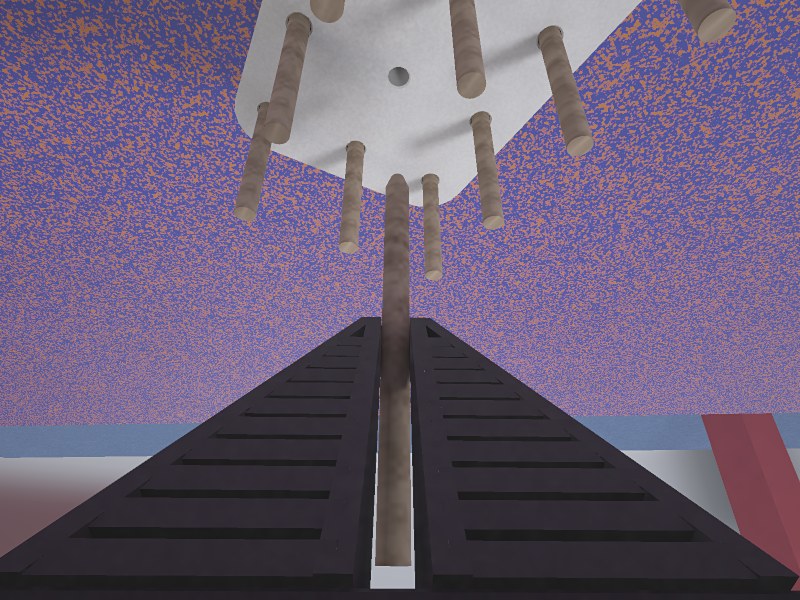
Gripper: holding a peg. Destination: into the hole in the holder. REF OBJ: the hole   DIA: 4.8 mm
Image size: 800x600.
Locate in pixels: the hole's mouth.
(398, 77)

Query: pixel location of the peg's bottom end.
(397, 178)

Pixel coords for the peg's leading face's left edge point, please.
(390, 178)

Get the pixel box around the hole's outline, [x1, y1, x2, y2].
[388, 67, 408, 87]

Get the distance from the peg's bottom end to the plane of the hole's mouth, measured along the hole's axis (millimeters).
32 mm

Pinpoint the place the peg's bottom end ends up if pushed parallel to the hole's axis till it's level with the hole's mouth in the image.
(398, 77)

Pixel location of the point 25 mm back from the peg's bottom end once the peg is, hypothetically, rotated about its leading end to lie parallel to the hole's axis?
(396, 286)

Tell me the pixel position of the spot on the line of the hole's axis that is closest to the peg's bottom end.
(397, 178)

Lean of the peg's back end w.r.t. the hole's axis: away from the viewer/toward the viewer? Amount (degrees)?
Away, 1°

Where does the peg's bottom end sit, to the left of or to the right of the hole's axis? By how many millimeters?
0 mm

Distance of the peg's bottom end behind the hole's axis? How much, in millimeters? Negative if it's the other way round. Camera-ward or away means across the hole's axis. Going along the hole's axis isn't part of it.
0
